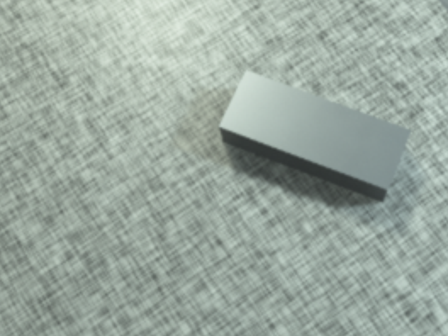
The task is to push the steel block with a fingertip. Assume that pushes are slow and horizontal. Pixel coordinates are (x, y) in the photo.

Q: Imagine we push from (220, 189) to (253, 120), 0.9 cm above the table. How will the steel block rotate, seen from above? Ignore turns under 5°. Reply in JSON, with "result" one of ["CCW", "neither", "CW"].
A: {"result": "CW"}
